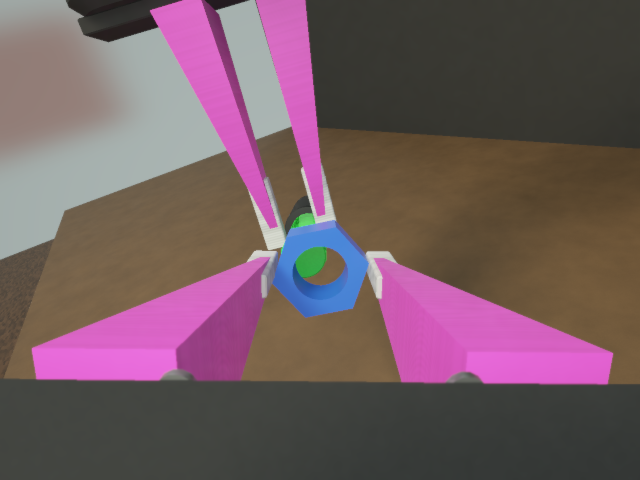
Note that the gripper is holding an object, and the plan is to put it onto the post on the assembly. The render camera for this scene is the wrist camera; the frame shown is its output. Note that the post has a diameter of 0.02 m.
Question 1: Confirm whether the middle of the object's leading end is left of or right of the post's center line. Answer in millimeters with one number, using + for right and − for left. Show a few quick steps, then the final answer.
Leading end at (320, 261), post at (303, 256)
Gap along the axis ≈ 4.0 mm
Pushed straight on, it lands at (320, 258)
Its miss has a component of 17.0 px right
Scale that way ≈ 2.35 px/mm
Offset = 17.0 / 2.35 = 7.2 mm
=> 7.2
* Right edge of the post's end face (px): (324, 256)
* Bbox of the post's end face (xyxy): [282, 236, 324, 276]
